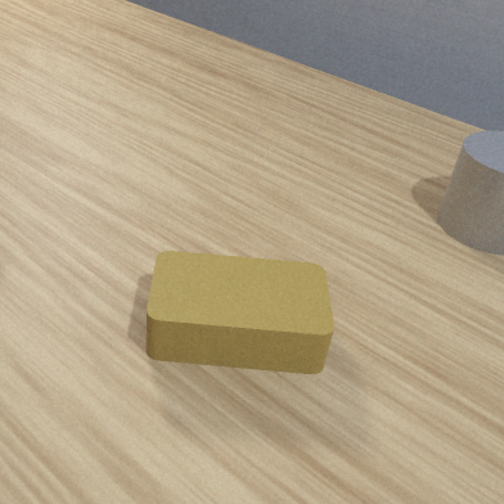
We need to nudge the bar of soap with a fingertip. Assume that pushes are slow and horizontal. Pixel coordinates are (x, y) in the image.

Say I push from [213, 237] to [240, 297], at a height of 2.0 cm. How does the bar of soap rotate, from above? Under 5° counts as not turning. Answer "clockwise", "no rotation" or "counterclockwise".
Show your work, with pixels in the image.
In the image, it goes mostly down.
The center of mass is at [237, 309]. Projected to the push's height, it's at [238, 300].
The push's line passes through the center of mass.
Pushing down, through the center of mass, slides it with almost no turn.
Answer: no rotation
